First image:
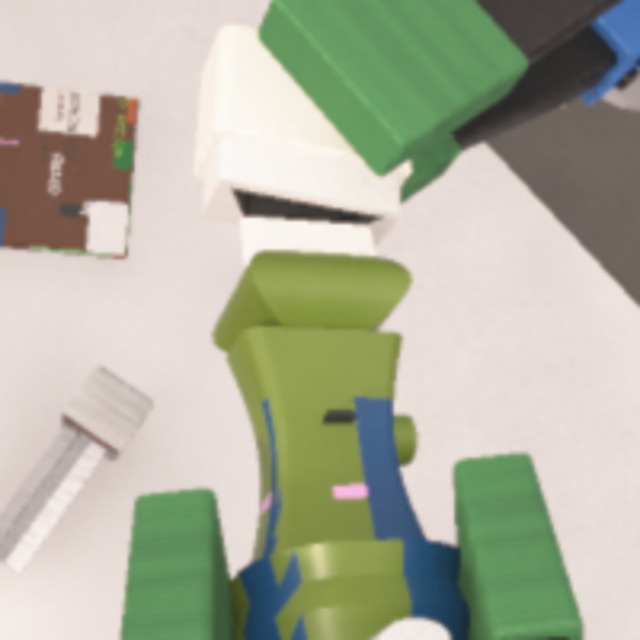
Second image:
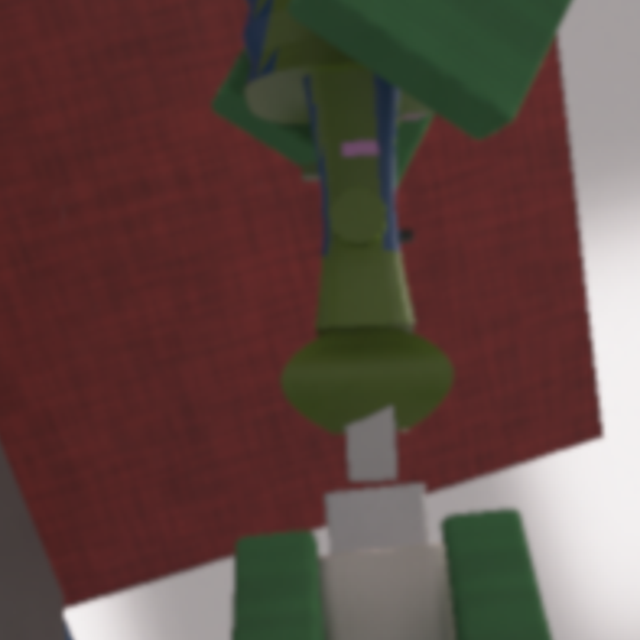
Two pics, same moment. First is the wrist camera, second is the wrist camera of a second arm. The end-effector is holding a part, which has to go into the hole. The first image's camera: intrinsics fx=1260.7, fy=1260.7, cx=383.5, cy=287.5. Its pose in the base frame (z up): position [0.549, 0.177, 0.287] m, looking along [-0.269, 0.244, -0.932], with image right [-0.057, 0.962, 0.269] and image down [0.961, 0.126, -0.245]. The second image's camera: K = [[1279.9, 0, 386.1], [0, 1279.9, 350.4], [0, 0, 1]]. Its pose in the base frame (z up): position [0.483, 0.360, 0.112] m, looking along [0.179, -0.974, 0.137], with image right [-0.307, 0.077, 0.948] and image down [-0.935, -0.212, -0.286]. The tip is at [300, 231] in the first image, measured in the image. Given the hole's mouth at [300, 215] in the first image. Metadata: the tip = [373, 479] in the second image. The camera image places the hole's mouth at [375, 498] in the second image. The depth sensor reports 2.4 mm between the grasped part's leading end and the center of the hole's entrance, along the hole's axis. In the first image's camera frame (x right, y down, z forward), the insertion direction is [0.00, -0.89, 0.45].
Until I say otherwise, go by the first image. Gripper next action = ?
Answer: Swing the part's back end 7.8 degrees to the left, pivoting on its tip. Then guide it straight in.

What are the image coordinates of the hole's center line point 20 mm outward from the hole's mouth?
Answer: [295, 350]

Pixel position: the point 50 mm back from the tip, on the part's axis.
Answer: [345, 600]

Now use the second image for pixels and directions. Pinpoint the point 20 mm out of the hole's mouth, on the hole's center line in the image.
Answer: [358, 336]

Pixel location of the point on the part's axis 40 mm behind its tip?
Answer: [355, 152]

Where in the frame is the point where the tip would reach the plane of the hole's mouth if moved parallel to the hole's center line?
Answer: [375, 498]

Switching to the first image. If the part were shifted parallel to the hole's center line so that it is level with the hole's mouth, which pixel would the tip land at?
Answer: [300, 215]

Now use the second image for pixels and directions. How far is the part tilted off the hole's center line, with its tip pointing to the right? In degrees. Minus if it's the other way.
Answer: -3.0

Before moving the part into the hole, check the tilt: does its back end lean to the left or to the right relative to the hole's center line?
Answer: right
